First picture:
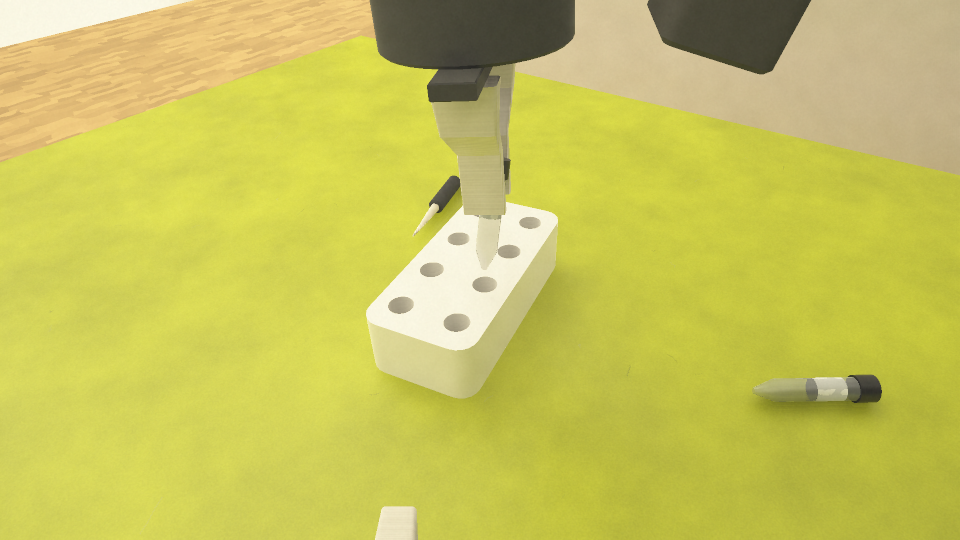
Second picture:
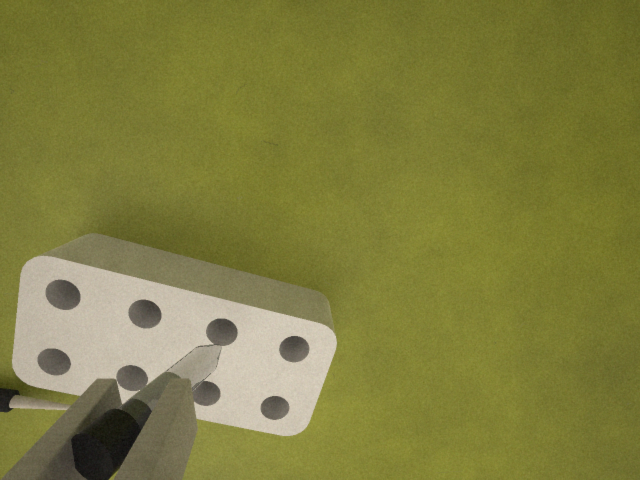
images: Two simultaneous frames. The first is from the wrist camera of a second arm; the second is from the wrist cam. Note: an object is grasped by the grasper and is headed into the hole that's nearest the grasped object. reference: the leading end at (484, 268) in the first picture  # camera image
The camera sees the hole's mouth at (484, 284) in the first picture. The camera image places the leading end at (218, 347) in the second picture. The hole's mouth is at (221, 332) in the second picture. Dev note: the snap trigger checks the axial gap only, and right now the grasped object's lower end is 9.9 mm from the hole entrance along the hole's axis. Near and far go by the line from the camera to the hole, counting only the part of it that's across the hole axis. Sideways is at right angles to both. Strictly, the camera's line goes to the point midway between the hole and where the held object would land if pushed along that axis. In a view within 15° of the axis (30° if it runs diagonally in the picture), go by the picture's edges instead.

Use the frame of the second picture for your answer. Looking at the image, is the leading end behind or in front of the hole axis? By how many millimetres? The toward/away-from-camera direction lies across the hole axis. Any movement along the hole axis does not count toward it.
In front, 0.4 mm

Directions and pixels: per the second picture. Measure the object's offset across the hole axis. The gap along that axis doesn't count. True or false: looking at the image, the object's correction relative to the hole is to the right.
False

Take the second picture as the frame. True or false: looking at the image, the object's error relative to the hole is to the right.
True
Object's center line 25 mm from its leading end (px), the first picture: (490, 216)
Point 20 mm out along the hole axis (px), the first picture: (483, 249)
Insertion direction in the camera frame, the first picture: [0.03, 0.79, 0.61]
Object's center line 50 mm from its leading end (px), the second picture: (92, 456)
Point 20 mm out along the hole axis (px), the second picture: (209, 365)
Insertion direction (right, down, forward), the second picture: [-0.06, -0.27, 0.96]
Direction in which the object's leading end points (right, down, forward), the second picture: [0.26, -0.17, 0.95]
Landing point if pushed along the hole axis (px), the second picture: (224, 332)
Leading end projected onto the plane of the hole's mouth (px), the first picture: (484, 285)
